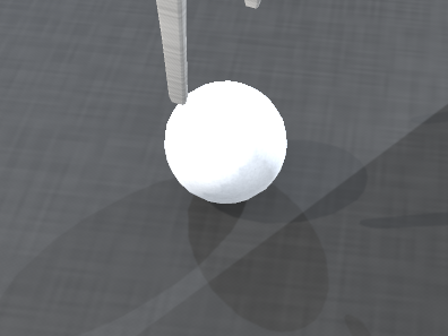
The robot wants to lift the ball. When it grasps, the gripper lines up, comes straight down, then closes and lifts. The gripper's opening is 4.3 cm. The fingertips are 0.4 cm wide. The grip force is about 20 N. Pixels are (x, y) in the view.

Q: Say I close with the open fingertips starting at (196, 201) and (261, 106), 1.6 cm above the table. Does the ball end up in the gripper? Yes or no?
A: Yes
